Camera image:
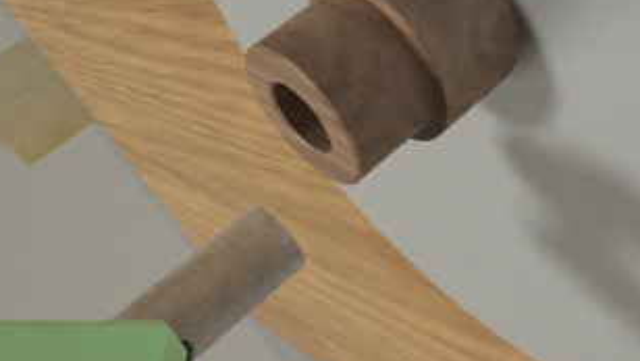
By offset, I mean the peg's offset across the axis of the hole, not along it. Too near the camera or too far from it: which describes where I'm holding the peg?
Too far from it.

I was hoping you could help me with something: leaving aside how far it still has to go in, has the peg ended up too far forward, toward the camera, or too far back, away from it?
back

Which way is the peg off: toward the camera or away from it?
Away from the camera, 8.0 mm.

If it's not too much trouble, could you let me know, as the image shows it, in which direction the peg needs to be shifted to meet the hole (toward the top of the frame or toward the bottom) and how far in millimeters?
Toward the top of the frame, 8.6 mm

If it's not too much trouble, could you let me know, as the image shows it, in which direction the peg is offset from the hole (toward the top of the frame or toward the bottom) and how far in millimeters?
Toward the bottom of the frame, 8.6 mm

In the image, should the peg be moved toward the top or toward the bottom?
Top
